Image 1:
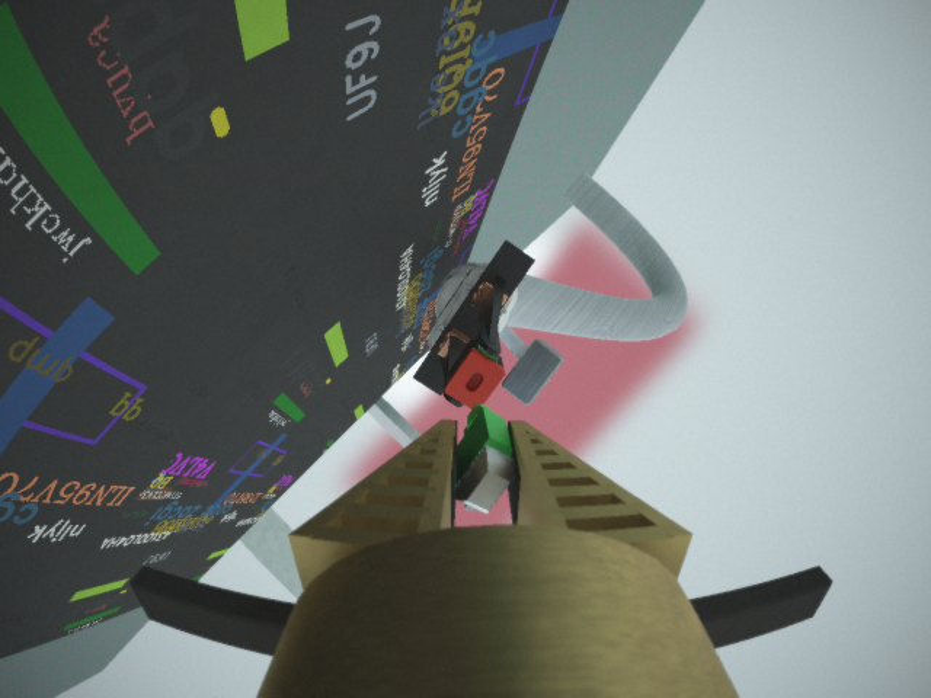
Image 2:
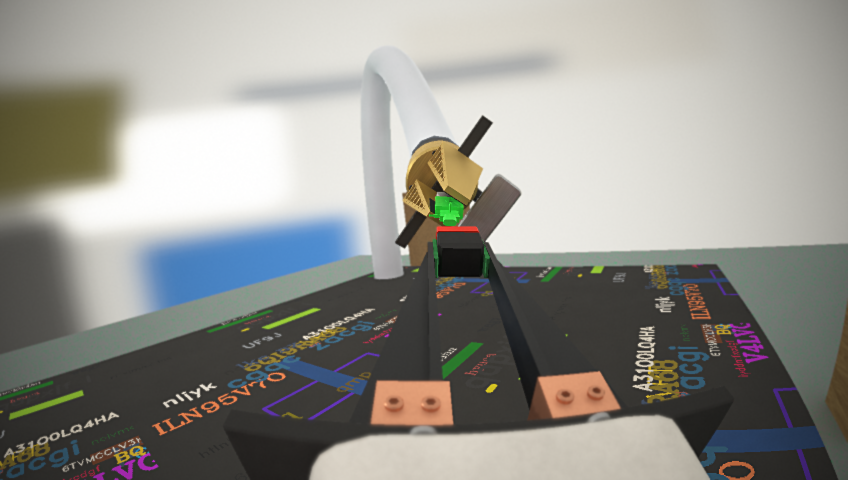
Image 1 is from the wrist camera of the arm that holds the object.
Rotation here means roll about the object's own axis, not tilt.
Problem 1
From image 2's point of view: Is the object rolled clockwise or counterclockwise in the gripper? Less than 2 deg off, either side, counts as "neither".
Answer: counterclockwise
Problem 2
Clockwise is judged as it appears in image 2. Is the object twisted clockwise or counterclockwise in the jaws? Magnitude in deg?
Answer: counterclockwise, 30.5 deg
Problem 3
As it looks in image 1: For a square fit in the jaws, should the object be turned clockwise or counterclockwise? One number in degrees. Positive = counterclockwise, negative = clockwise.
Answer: 30.5
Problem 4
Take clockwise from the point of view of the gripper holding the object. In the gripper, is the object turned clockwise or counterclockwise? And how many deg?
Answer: clockwise, 30.5 deg
